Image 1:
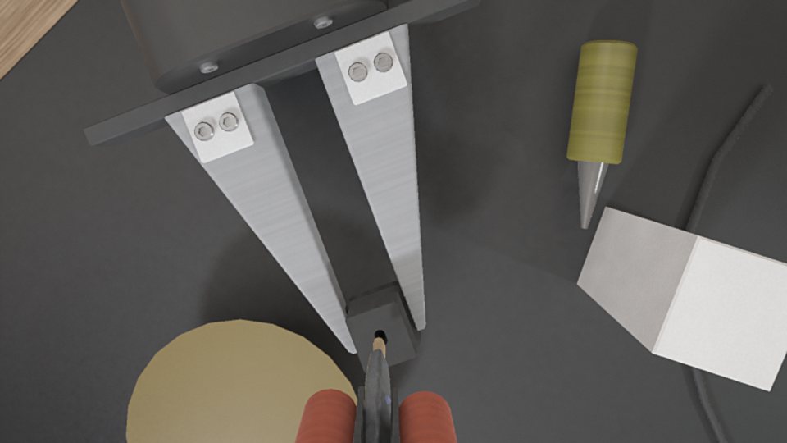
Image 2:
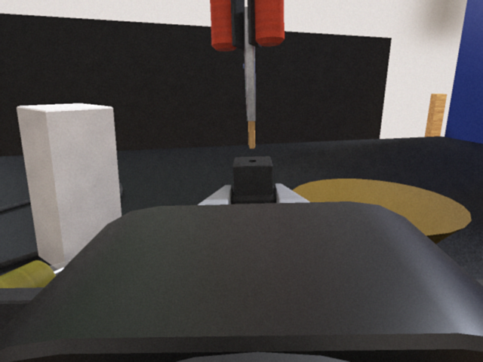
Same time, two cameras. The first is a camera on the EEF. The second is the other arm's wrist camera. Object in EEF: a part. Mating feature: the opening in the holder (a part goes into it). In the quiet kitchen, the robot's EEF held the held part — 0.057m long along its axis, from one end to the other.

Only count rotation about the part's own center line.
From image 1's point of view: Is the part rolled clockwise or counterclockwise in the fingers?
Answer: counterclockwise
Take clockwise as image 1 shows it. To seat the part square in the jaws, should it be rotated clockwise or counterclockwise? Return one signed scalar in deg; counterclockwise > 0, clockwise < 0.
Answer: -22
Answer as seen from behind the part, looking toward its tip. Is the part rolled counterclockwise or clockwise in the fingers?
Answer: counterclockwise
